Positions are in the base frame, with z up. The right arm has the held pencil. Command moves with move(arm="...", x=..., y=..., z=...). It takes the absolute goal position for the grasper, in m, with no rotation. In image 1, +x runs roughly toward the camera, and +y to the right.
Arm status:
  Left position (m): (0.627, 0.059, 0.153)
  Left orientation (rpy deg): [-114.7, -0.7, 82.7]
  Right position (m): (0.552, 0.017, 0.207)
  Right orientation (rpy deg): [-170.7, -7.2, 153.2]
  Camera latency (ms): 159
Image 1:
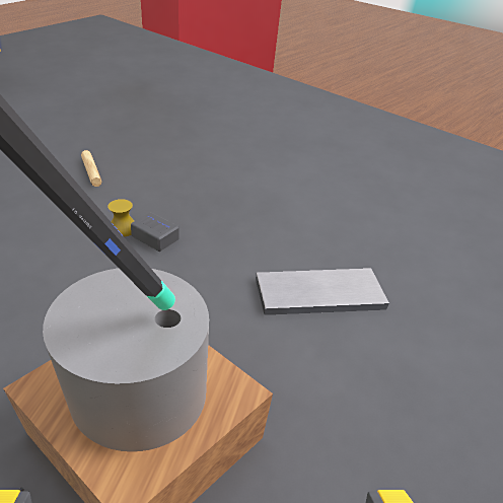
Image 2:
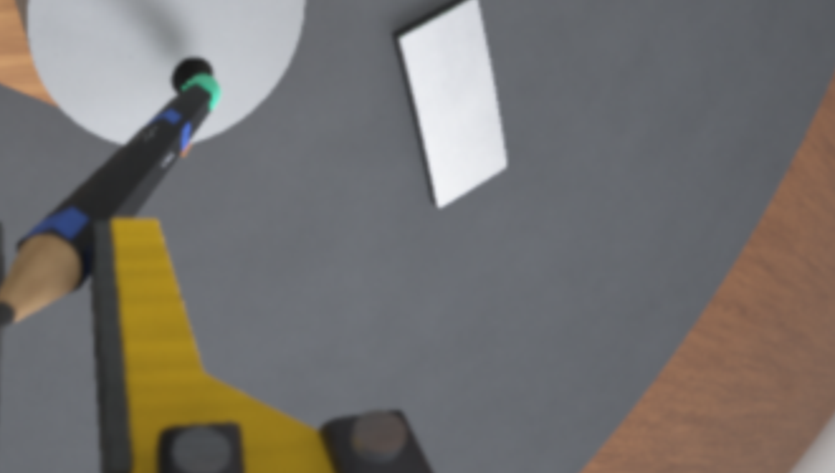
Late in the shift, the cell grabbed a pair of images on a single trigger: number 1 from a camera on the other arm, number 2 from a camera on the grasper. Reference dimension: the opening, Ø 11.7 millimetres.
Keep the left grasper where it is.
move(arm="left", x=0.627, y=0.059, z=0.153)
